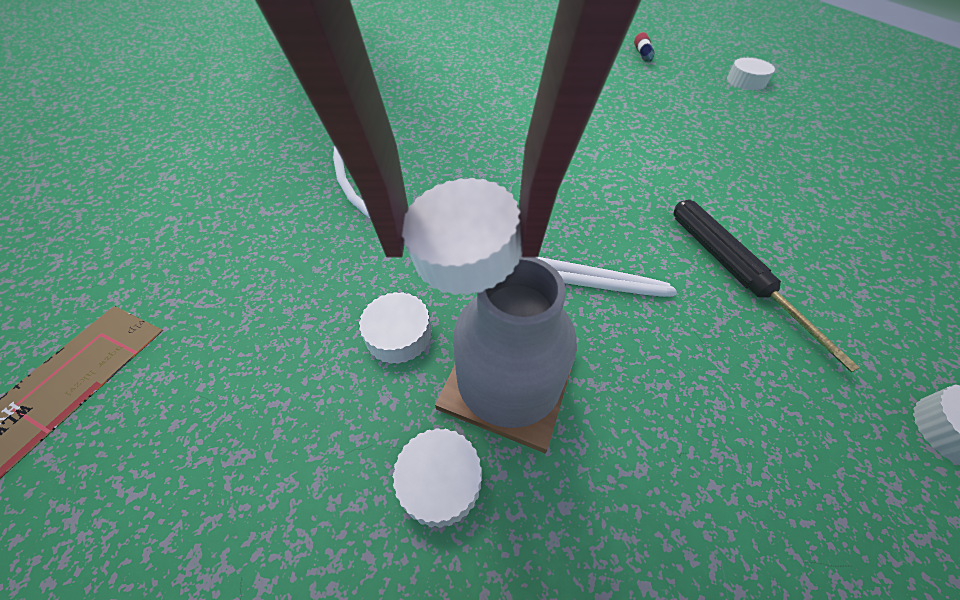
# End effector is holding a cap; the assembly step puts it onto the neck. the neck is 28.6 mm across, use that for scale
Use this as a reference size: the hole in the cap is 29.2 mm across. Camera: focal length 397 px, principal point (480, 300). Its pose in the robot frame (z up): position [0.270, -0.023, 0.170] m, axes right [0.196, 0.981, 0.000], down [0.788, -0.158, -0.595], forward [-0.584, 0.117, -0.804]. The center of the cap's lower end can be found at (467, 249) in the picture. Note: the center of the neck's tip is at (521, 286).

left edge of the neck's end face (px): (478, 284)
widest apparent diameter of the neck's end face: 86 px
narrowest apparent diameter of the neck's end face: 66 px
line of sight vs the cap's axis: 42 degrees
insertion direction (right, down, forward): [0.00, 0.60, 0.80]
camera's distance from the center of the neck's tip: 12.8 cm
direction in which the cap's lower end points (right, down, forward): [0.14, 0.54, 0.83]
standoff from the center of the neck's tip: 1.30 cm
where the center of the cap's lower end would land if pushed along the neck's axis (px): (468, 277)

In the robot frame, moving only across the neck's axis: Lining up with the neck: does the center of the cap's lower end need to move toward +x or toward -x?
+x

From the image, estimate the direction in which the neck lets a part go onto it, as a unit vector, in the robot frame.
[0.00, 0.00, -1.00]

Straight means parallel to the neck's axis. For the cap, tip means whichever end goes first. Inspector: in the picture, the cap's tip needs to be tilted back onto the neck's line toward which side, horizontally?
Left

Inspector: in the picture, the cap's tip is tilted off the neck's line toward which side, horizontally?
Right

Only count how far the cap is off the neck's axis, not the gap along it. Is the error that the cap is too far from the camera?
Yes

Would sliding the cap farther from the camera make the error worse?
Yes

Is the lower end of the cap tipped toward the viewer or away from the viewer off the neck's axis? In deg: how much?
away, 4 degrees

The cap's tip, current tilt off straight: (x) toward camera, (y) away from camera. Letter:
y
